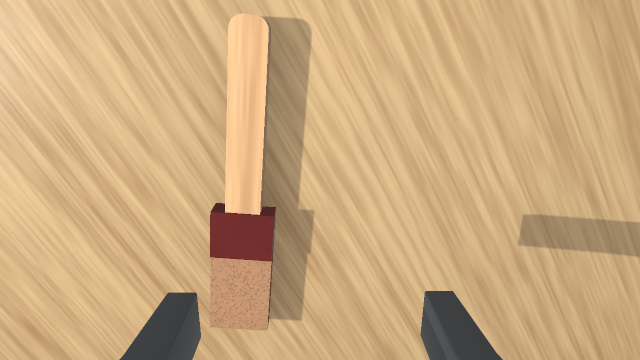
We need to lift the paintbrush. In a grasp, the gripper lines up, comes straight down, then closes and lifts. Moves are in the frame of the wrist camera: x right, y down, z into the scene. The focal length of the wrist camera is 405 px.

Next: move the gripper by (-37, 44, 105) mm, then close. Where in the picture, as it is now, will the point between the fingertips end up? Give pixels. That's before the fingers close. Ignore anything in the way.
(251, 330)

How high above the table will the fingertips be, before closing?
8 mm

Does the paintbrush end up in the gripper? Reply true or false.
true

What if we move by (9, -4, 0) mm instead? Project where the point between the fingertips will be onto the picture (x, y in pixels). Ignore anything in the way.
(340, 301)

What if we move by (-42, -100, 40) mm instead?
(214, 46)

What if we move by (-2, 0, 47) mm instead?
(309, 279)

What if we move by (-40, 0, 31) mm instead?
(213, 288)

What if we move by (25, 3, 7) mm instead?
(385, 315)
